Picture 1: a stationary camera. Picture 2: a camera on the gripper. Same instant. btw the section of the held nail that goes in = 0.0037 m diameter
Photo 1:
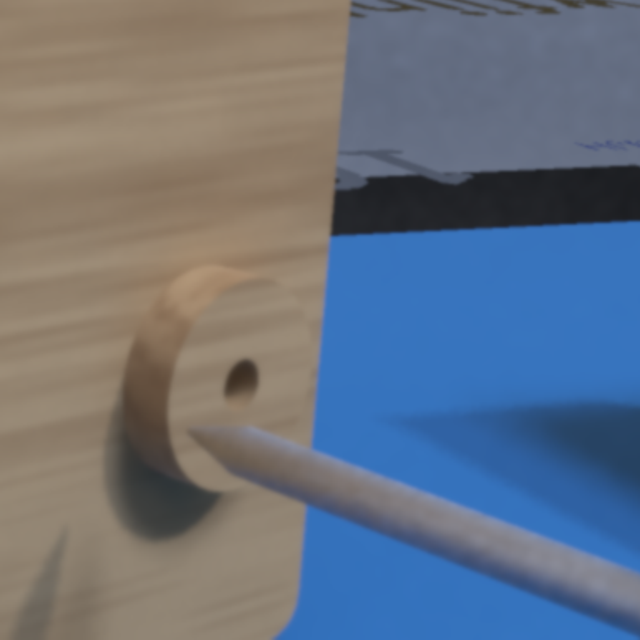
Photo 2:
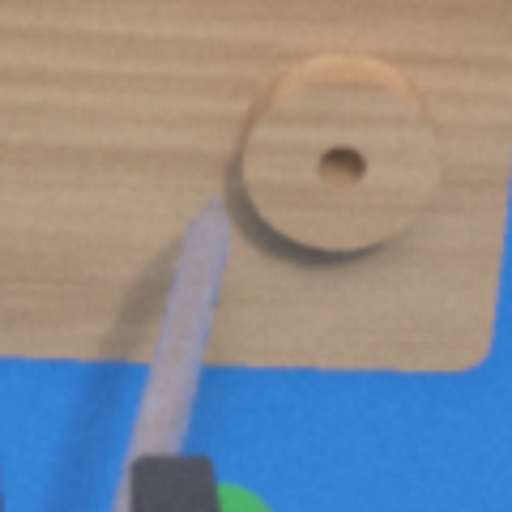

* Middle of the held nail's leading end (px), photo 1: [189, 430]
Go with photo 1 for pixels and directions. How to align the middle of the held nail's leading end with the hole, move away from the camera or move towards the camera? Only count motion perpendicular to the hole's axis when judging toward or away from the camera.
Away
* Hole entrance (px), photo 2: [341, 167]
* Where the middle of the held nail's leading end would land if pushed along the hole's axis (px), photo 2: [218, 172]
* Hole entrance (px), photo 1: [241, 385]
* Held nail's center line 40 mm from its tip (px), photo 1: [623, 598]
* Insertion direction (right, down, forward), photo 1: [-0.68, -0.18, 0.71]
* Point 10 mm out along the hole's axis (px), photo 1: [343, 416]
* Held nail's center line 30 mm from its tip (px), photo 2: [163, 414]
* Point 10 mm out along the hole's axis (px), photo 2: [345, 230]
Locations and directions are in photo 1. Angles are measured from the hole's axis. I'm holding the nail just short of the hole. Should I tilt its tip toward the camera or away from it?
Toward the camera.
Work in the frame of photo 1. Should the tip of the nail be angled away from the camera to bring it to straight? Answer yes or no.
no
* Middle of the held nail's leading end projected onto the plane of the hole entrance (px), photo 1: [148, 417]
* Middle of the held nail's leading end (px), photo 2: [217, 197]
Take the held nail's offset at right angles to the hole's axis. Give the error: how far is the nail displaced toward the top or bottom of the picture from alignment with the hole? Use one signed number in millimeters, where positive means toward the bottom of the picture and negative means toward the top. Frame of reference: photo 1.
+4.5 mm
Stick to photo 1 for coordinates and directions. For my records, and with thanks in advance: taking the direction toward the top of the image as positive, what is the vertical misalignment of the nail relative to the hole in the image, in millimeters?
-4.5 mm
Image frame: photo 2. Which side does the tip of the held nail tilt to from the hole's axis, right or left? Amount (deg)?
Right, 6 deg
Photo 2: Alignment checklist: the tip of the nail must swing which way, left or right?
left
